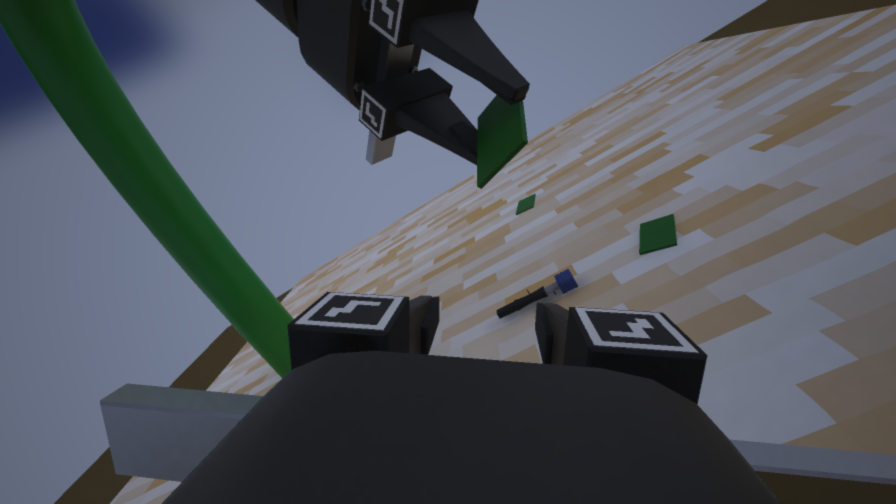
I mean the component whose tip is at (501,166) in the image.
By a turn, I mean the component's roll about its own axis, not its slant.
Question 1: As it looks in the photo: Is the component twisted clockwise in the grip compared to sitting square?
yes
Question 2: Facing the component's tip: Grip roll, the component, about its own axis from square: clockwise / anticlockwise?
clockwise
